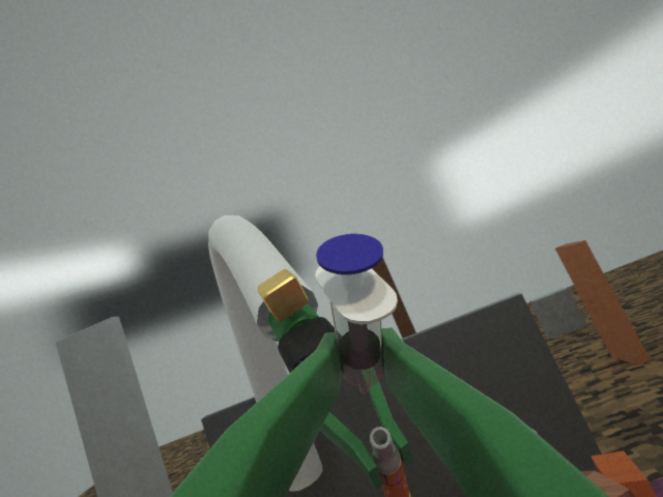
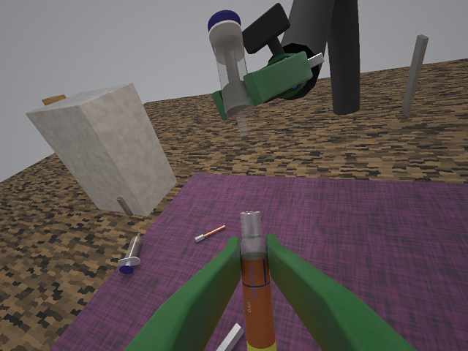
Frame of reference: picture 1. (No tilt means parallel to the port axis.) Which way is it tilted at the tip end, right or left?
left

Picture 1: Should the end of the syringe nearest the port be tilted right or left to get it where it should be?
right

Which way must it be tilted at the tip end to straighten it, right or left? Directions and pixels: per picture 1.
right

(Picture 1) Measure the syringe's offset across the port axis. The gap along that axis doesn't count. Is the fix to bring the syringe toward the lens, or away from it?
Away from the lens, 1.1 mm.

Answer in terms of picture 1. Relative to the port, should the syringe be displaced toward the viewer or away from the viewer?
Away from the viewer

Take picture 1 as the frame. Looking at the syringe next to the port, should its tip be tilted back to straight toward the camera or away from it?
Its tip should be tilted back toward the camera.
